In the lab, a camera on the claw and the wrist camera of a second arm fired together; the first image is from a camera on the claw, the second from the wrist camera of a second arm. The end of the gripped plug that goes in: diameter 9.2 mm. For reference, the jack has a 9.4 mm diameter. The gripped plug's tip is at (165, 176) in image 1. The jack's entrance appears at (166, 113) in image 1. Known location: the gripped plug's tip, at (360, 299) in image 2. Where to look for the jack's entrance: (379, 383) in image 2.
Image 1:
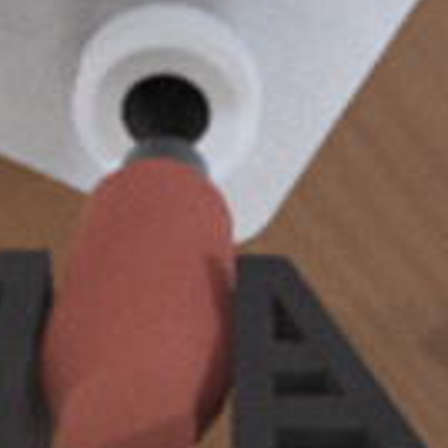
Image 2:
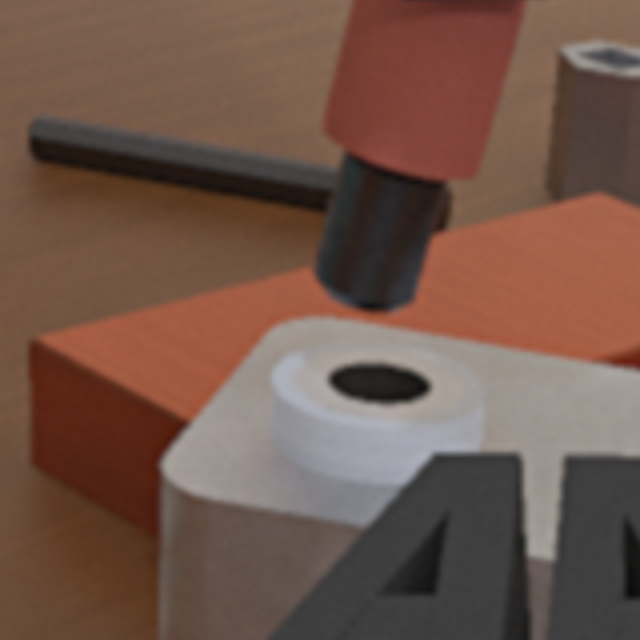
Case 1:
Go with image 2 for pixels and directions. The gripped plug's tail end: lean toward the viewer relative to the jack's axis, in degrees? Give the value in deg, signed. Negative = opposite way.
-3
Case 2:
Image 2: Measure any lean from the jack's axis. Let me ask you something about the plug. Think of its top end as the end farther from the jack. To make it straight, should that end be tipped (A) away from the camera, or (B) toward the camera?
B
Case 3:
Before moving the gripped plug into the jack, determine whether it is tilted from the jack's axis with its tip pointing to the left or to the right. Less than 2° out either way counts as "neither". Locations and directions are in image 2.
Left
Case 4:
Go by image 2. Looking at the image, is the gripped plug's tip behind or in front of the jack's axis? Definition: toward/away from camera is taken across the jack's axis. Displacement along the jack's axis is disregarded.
In front
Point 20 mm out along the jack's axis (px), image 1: (154, 223)
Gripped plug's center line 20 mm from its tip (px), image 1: (153, 260)
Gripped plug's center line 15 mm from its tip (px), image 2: (403, 137)
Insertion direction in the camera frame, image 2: [-0.14, 0.86, 0.49]
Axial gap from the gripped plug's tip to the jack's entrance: 8.3 mm
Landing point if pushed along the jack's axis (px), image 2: (355, 385)
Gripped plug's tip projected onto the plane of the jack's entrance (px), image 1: (169, 133)
